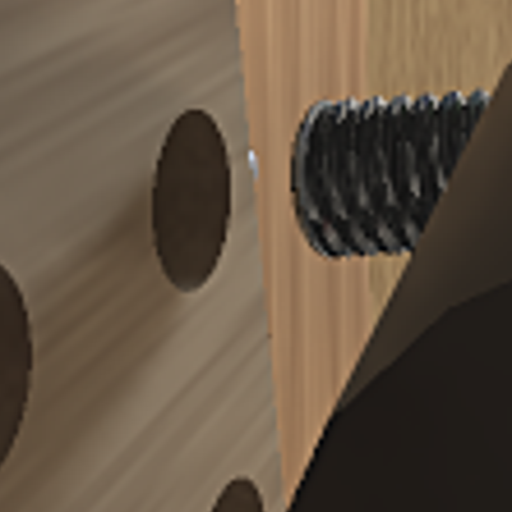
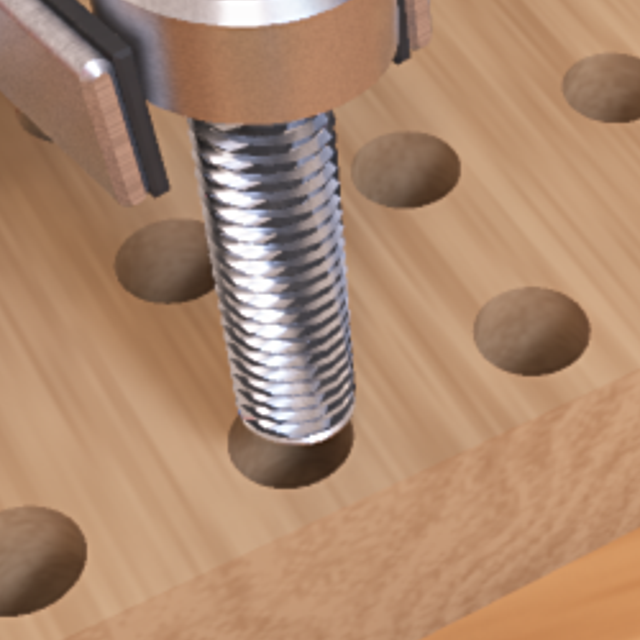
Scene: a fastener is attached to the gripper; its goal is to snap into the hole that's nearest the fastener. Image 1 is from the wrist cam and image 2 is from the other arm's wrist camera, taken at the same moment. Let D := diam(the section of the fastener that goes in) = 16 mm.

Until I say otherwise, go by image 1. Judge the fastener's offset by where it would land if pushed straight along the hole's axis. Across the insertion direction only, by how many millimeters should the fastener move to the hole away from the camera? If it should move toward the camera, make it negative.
-3.1 mm
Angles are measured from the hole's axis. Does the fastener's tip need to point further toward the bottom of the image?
No
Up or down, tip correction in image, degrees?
Up 4°
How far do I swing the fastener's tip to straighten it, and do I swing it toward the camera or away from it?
3°, toward the camera
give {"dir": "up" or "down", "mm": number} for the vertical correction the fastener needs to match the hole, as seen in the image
{"dir": "down", "mm": 2.0}
